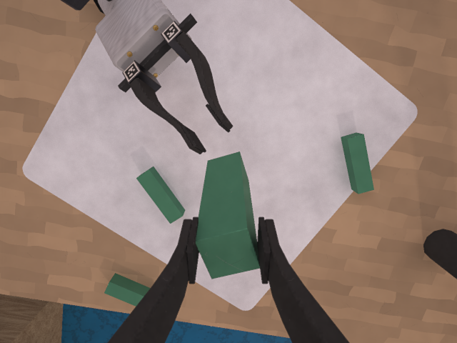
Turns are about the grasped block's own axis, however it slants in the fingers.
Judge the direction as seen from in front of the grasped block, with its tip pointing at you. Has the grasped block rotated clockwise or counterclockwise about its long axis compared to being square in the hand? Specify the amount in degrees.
17° clockwise
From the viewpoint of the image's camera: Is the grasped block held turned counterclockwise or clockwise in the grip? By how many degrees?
17° counterclockwise
